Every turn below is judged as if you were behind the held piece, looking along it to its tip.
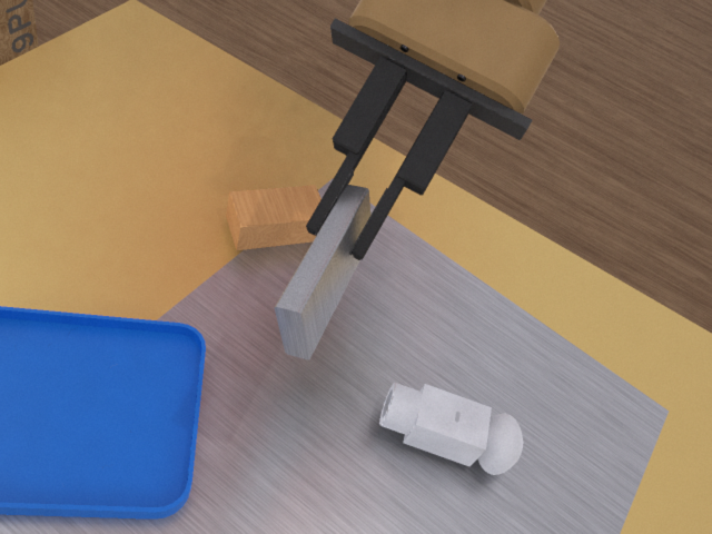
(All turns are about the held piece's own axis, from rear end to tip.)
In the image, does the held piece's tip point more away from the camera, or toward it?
Toward
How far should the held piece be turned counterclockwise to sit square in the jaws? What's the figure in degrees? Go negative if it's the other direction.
19
